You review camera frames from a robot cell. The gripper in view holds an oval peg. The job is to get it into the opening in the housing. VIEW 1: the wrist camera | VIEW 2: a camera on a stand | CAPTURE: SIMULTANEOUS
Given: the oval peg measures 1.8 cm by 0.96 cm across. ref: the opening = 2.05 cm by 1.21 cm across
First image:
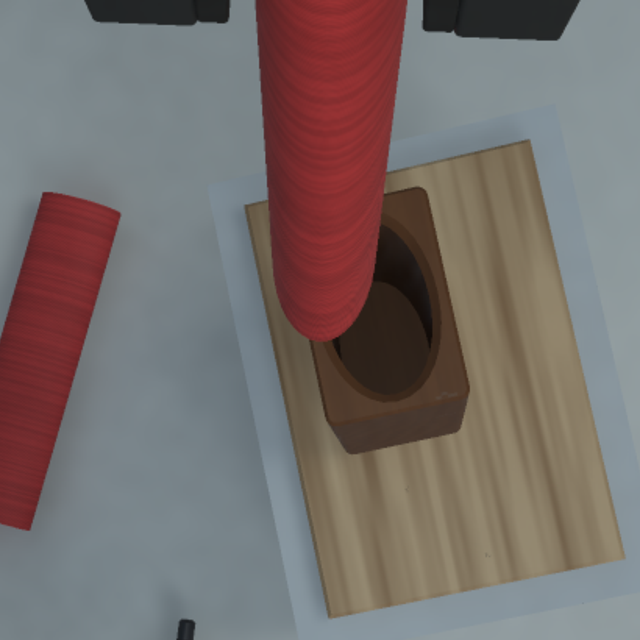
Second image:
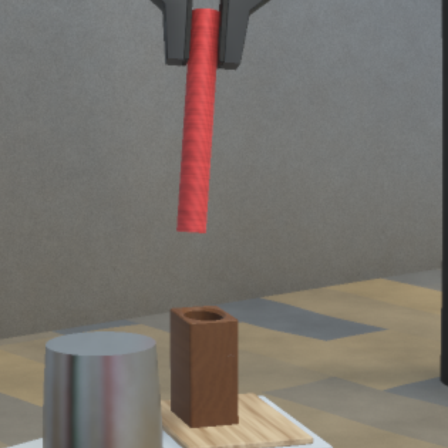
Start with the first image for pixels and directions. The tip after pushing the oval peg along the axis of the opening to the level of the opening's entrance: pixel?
x=342, y=310
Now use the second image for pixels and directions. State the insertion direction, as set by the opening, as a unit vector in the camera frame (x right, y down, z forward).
[0.00, 0.98, 0.22]
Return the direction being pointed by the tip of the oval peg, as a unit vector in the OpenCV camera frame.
[-0.07, 1.00, 0.04]
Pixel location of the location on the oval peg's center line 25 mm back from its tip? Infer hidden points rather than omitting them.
x=196, y=155
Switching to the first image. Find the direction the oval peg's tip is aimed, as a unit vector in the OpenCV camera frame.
[0.01, 0.25, 0.97]
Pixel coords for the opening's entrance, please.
x=376, y=305
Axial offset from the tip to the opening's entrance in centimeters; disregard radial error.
2.74 cm
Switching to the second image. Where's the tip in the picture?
x=191, y=232
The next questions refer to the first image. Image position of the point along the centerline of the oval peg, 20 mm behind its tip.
x=327, y=143
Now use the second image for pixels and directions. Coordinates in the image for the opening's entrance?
x=203, y=313
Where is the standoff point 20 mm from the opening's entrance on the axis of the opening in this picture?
x=203, y=253
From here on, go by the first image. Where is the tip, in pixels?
x=324, y=250
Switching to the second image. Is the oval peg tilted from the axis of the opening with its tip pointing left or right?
left
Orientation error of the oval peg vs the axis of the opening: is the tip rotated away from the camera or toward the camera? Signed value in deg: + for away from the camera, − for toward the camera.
-10
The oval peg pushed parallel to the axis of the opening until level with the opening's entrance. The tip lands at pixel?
x=191, y=314
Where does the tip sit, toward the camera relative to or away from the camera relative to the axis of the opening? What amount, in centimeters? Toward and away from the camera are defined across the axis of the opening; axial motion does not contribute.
0.08 cm toward
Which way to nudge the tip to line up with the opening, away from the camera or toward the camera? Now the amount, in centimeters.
0.08 cm away
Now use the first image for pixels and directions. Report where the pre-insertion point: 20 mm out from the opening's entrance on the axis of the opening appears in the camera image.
x=369, y=263
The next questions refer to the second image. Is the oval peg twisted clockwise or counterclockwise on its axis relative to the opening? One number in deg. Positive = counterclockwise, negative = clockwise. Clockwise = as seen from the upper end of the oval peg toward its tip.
-14
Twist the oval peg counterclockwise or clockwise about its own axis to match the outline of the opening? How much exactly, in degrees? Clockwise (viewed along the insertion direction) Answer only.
14° counterclockwise
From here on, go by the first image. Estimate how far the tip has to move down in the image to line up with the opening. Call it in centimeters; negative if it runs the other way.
-0.05
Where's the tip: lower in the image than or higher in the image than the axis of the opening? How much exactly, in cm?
0.05 cm lower
